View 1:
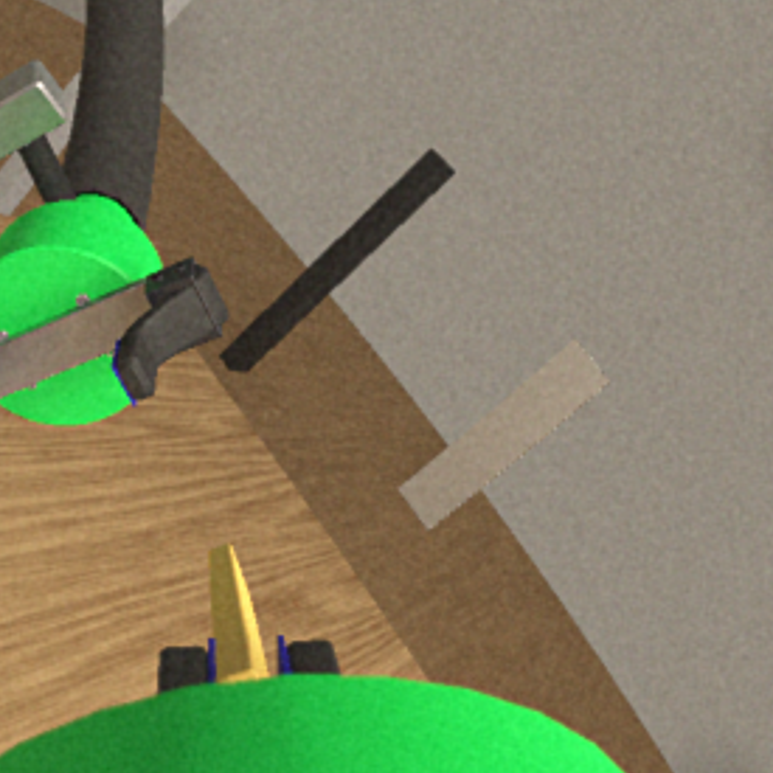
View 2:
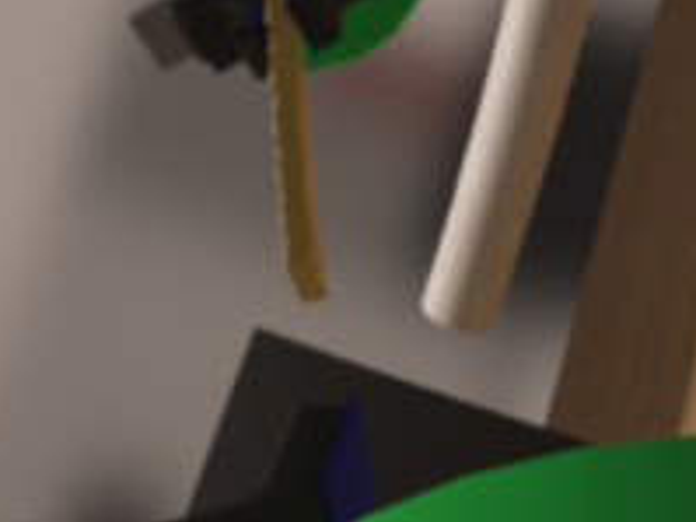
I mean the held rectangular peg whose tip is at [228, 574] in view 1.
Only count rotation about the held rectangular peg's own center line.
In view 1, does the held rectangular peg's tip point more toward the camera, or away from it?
Away
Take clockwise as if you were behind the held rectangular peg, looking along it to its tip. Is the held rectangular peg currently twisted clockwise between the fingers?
No
